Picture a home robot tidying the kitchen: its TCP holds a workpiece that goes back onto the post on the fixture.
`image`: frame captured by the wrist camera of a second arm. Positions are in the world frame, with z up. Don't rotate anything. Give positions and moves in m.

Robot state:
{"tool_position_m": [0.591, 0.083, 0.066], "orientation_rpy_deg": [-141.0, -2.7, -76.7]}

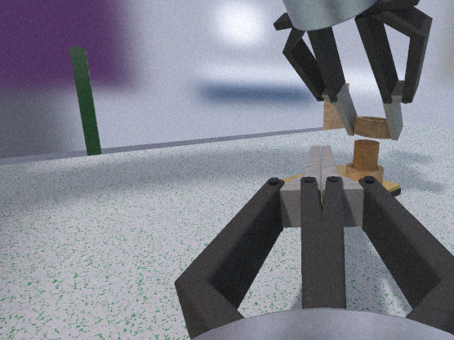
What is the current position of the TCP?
[0.591, 0.083, 0.066]
